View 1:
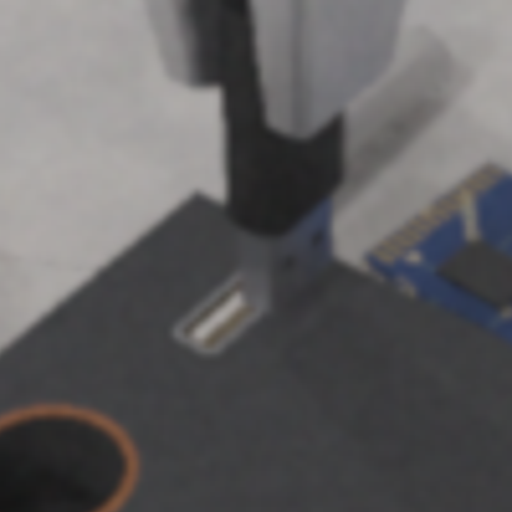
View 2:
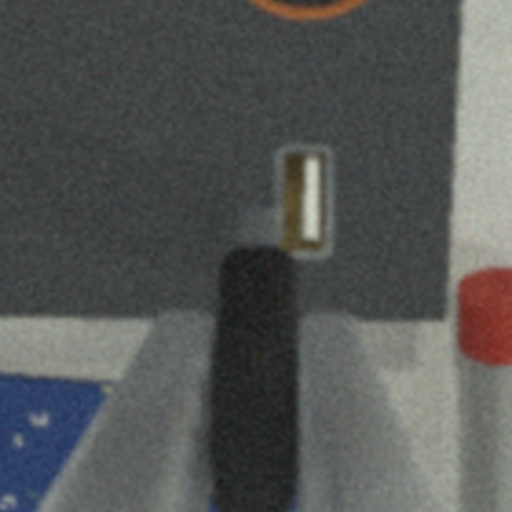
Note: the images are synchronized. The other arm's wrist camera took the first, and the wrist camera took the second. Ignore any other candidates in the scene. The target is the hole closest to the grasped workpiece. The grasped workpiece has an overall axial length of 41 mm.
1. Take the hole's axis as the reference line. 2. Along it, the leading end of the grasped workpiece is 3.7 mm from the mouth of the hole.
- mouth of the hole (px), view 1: x=228, y=312
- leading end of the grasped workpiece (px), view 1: x=287, y=280
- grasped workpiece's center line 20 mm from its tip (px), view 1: x=284, y=141
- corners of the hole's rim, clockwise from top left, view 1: x=177, y=333, x=245, y=274, x=278, y=291, x=211, y=350
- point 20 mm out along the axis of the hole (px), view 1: x=222, y=175
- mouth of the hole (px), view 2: x=304, y=202
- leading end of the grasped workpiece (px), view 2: x=260, y=256
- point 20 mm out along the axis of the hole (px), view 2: x=305, y=282
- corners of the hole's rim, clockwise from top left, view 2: x=283, y=151, x=326, y=151, x=324, y=252, x=282, y=252
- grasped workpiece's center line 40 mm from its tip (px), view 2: x=253, y=453
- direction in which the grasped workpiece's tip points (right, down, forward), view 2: [0.00, -0.37, 0.93]
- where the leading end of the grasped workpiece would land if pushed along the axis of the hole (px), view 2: x=261, y=242
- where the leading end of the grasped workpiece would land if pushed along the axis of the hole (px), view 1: x=288, y=305
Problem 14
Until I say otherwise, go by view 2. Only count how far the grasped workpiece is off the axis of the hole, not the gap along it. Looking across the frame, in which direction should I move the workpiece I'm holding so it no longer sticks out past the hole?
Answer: To the right.
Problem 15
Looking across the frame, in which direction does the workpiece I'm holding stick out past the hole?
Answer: To the left.
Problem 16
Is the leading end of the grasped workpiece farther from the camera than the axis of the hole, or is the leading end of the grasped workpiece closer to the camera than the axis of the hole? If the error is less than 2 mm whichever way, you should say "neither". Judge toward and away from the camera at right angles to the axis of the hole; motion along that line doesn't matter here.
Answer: farther
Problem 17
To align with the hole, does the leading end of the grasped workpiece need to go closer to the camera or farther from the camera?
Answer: closer
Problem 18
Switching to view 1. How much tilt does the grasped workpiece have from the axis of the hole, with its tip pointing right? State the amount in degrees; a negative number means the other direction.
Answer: 0.0
